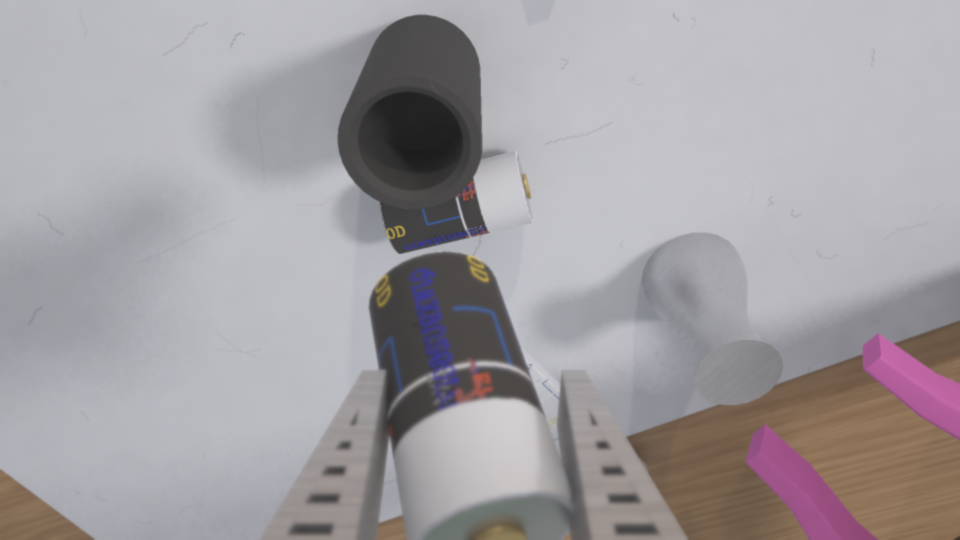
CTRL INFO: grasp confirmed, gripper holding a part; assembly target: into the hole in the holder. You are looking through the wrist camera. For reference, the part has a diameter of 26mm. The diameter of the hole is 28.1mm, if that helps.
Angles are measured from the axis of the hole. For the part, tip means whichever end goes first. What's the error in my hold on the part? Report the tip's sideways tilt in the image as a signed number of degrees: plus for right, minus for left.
-15°

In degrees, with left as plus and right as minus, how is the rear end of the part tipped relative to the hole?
-15°

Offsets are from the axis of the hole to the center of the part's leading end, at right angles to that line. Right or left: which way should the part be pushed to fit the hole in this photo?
It should be pushed to the left.

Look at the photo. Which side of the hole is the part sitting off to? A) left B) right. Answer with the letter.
B

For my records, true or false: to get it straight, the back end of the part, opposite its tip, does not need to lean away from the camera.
True

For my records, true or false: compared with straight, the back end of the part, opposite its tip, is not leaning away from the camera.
False

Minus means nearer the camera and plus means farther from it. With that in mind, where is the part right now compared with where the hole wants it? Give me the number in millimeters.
+6.1 mm
